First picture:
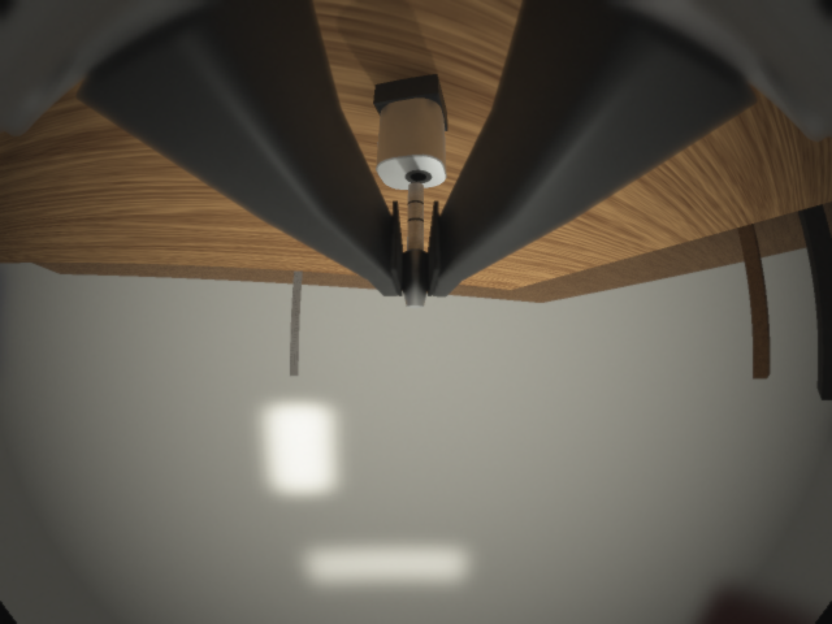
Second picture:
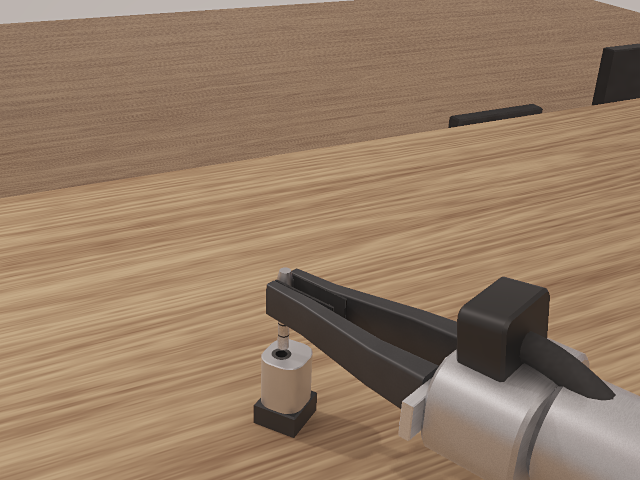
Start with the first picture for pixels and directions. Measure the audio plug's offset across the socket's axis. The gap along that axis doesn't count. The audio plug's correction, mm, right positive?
1.0 mm
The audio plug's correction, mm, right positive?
1.0 mm
